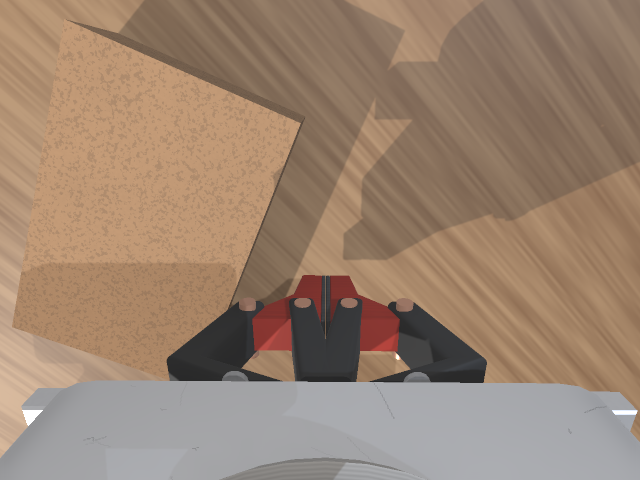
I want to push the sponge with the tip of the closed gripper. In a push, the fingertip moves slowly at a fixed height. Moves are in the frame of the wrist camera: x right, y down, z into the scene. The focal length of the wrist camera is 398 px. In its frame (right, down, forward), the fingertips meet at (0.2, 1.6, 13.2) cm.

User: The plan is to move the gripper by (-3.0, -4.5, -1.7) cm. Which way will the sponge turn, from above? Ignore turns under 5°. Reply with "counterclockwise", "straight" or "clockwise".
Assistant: counterclockwise

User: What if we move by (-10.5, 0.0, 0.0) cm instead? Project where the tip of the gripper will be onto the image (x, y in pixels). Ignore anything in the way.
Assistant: (9, 288)

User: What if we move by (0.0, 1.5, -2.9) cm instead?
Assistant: (327, 362)
